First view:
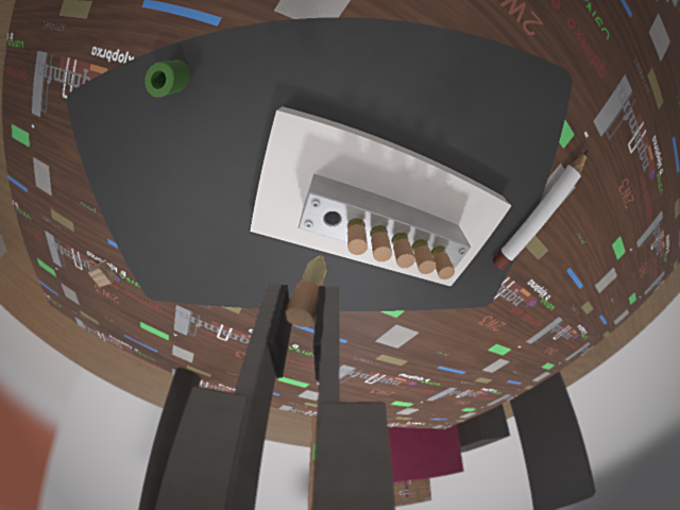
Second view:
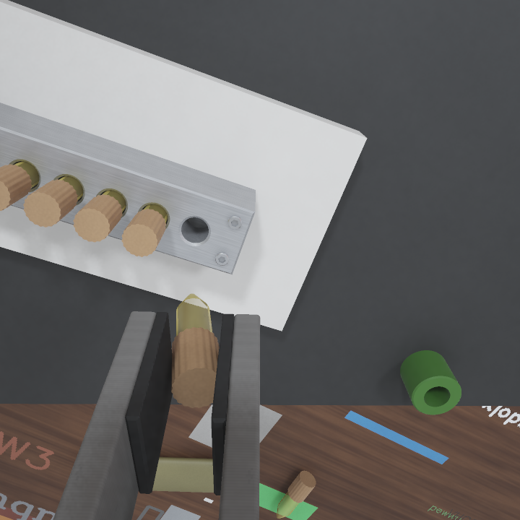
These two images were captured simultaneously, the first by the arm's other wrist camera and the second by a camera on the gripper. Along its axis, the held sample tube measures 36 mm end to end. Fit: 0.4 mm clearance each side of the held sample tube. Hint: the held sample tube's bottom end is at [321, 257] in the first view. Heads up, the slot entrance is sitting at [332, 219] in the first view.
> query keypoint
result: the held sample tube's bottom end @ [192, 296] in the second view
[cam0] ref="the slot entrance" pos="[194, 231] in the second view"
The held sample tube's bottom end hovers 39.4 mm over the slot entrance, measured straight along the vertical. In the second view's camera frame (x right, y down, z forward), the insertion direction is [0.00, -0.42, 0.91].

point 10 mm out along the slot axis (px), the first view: [332, 228]
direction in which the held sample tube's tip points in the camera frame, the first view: [0.17, -0.59, 0.79]
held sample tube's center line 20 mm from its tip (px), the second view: [194, 340]
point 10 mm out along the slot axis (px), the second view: [190, 242]
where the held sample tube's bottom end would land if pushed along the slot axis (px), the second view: [206, 242]
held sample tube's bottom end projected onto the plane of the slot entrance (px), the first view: [325, 213]
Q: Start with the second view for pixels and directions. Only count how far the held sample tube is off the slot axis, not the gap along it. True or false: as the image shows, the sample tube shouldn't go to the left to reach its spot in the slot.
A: False
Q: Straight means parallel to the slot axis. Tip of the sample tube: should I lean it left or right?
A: Right.
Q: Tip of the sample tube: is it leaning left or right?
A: Left.
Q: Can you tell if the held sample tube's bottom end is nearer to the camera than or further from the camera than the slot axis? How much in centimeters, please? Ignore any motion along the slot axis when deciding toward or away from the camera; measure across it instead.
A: further, 0.25 cm
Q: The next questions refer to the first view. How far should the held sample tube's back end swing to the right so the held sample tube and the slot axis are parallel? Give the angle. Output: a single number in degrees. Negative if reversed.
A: 10
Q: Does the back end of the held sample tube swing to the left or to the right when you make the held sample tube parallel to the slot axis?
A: right
